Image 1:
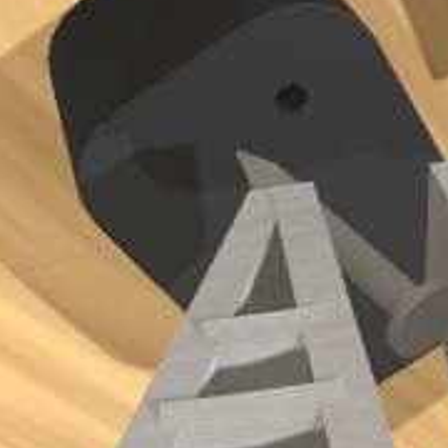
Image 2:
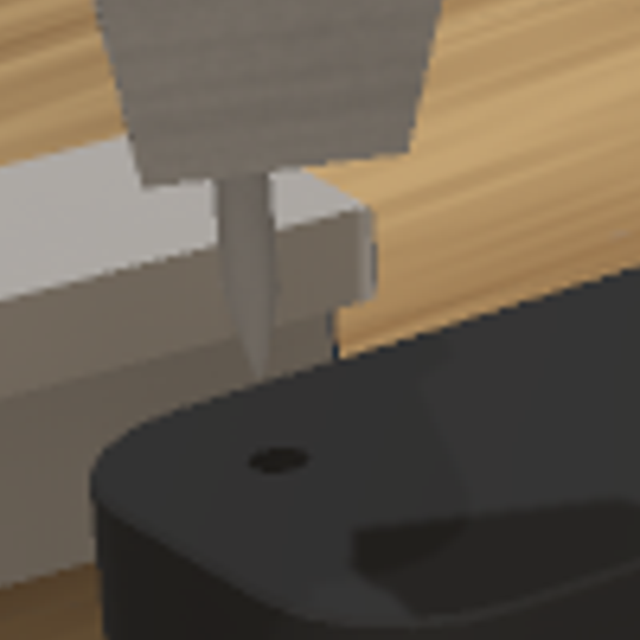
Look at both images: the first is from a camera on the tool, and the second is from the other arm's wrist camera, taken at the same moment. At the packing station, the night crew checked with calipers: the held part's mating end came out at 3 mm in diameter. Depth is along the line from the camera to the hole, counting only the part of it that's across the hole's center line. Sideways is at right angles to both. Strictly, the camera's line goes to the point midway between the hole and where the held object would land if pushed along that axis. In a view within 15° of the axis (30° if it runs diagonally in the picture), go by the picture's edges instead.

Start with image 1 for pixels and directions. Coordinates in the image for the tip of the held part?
(238, 152)

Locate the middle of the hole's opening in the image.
(291, 98)

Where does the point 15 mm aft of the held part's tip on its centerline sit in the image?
(338, 242)

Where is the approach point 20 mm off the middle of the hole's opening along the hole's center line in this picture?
(368, 221)

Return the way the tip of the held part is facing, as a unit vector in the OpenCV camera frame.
[-0.57, -0.43, 0.70]

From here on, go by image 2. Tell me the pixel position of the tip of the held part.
(259, 376)

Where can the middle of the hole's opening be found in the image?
(278, 460)

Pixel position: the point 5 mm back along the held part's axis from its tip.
(250, 282)

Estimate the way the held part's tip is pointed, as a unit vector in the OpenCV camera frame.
[0.10, 0.99, 0.13]

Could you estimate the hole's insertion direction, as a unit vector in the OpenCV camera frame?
[0.09, 0.91, 0.40]

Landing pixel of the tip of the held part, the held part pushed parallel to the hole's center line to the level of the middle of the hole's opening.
(270, 520)

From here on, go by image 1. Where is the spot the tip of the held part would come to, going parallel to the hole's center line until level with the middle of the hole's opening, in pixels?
(214, 104)

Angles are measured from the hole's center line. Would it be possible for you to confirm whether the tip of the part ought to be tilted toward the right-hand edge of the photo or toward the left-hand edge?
It ought to be tilted toward the right-hand edge.

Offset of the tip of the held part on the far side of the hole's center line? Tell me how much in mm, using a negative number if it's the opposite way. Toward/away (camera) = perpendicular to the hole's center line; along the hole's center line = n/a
-4.1
